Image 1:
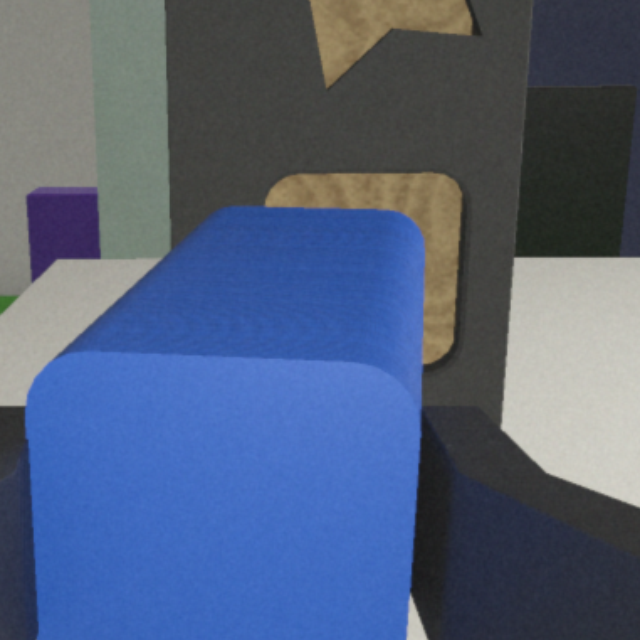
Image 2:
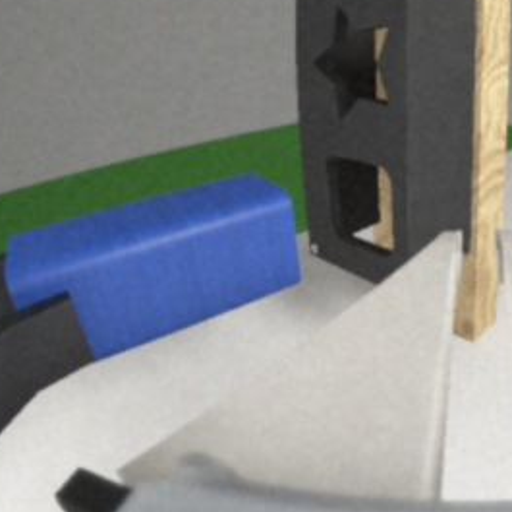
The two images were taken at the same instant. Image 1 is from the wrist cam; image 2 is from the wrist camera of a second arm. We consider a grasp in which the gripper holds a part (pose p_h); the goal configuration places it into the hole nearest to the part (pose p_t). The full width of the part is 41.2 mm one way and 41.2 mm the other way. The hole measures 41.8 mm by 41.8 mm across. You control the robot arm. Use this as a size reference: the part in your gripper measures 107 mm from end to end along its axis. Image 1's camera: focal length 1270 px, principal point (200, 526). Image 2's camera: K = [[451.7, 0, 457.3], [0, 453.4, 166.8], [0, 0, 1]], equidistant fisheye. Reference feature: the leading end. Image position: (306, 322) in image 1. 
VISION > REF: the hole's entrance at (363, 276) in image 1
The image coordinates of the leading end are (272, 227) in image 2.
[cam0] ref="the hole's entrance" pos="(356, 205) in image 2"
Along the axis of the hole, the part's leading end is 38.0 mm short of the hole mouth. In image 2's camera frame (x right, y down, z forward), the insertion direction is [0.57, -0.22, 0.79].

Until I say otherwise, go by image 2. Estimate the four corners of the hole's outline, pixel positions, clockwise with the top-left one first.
(324, 153), (388, 169), (392, 260), (330, 235)

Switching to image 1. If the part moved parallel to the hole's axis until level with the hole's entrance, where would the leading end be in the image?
(304, 282)

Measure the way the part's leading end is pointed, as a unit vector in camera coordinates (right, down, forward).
[0.17, -0.37, 0.91]

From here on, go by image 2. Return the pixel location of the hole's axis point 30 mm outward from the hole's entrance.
(303, 226)

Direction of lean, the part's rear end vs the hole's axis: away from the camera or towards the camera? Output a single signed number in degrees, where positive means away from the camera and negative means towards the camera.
5.2

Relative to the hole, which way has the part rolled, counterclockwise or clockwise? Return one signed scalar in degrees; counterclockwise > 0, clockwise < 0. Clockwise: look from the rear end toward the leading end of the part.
-0.9

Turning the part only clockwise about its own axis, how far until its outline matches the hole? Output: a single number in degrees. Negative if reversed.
-0.9

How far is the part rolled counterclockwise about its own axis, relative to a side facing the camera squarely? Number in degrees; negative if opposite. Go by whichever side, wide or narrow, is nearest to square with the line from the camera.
-25.4

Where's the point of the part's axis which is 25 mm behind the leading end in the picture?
(218, 244)

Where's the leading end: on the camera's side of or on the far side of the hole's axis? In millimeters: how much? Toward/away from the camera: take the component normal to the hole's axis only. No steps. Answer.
12 mm to the far side

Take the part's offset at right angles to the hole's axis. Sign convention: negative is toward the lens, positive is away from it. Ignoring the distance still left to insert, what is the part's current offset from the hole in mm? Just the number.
12

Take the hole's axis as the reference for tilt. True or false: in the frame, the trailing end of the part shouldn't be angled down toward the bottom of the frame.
False

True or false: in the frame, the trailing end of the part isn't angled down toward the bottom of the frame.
True

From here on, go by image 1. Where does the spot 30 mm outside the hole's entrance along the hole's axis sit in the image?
(371, 306)

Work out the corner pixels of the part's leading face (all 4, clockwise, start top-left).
(195, 205), (427, 210), (412, 435), (196, 424)

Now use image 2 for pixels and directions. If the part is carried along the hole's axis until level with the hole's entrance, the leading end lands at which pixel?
(338, 202)

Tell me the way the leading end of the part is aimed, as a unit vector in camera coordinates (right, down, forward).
[0.65, -0.21, 0.74]

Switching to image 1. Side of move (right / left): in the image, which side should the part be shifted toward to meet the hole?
Right

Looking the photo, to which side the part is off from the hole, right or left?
Left
